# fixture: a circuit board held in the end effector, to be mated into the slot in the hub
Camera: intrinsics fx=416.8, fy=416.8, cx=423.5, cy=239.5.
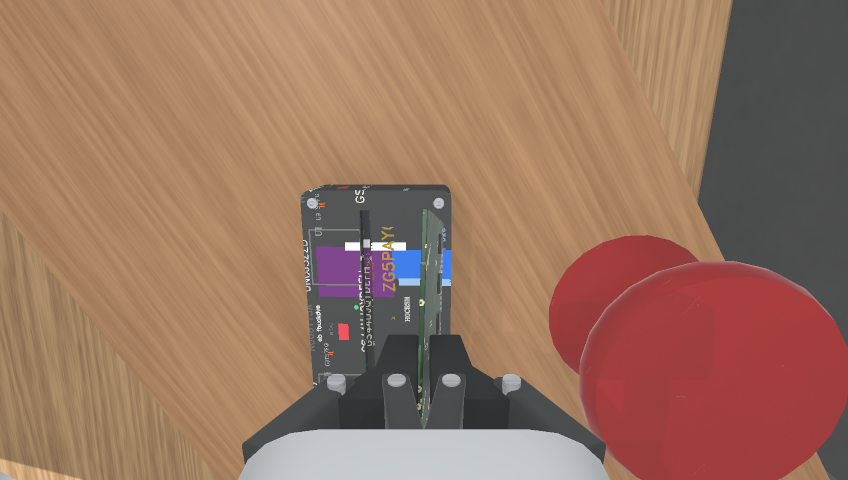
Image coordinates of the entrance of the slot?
[367, 307]
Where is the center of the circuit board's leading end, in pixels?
[438, 335]
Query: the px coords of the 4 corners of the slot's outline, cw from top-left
[359, 210], [368, 210], [375, 394], [366, 393]
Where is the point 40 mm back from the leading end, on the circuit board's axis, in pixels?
[422, 357]
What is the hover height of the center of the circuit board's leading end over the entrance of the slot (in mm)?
29.4 mm
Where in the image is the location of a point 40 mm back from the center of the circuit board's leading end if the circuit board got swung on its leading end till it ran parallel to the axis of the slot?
[437, 395]
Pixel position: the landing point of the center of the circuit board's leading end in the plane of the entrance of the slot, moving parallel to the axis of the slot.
[439, 306]
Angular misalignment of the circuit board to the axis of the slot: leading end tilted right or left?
Right
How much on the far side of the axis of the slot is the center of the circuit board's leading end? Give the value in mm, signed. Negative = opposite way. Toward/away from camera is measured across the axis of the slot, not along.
-8.1
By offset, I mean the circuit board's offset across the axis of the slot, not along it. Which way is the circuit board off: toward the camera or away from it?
Toward the camera, 8.1 mm.
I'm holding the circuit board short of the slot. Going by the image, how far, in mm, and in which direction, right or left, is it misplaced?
31.6 mm, right
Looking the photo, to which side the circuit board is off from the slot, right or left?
Right
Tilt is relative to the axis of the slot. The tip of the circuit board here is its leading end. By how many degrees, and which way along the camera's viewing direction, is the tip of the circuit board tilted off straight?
14° away from the camera
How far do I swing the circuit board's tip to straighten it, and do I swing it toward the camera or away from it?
14°, toward the camera
